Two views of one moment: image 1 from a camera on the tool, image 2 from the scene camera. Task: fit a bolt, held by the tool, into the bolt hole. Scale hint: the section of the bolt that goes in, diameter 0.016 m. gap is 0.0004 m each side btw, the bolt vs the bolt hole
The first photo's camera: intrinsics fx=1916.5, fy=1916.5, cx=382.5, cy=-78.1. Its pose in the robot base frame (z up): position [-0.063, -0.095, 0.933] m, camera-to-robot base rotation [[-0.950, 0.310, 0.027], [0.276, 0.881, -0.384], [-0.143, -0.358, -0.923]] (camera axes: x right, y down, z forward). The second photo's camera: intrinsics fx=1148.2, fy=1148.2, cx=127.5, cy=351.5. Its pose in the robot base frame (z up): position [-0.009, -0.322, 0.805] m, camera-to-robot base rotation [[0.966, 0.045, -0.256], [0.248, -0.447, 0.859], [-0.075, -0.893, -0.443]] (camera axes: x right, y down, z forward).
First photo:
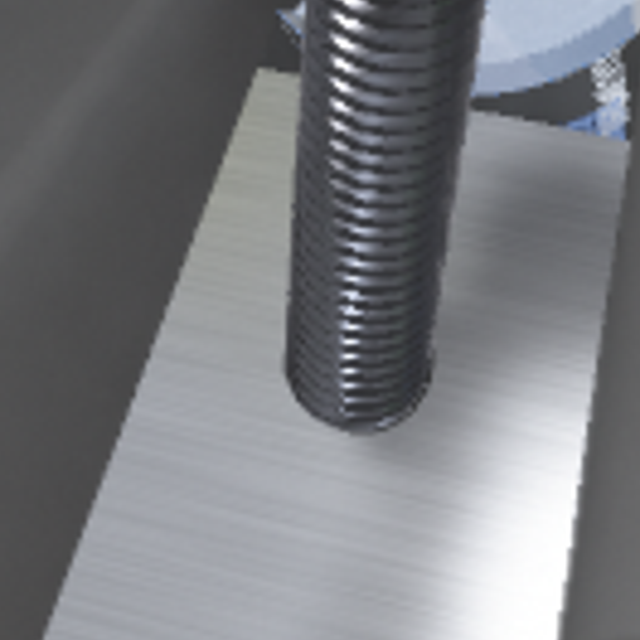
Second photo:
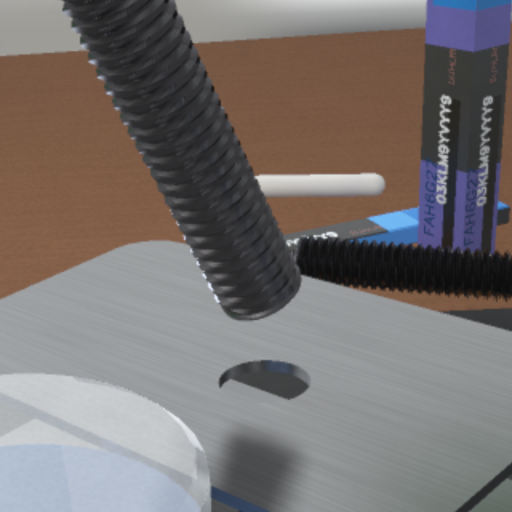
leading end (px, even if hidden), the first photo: x=355, y=370
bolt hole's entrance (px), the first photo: x=363, y=360
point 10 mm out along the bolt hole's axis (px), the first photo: x=349, y=347
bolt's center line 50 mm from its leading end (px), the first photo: x=385, y=89
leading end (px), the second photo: x=261, y=292
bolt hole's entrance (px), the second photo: x=264, y=381
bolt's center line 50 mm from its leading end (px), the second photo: x=146, y=61
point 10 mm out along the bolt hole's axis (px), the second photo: x=263, y=332
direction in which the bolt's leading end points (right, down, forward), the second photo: [0.43, 0.69, 0.59]
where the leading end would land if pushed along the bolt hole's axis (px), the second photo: x=263, y=371
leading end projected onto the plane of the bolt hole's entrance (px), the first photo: x=376, y=389
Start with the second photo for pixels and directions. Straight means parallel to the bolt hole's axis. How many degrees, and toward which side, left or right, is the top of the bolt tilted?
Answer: 20 degrees, left
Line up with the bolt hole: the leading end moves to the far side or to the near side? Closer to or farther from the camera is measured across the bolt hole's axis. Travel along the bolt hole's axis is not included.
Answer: near side
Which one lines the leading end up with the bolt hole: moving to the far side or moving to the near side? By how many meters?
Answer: near side, 0.0037 m
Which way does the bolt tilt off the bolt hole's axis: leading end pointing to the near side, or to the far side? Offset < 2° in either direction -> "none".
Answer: far side
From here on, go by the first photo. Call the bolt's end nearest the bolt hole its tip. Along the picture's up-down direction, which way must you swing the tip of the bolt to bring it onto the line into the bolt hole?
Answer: Upward
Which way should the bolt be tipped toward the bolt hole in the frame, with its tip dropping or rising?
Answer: rising
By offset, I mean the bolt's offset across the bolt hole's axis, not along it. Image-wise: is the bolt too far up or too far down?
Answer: Too far down
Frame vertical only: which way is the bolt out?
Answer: Toward the bottom
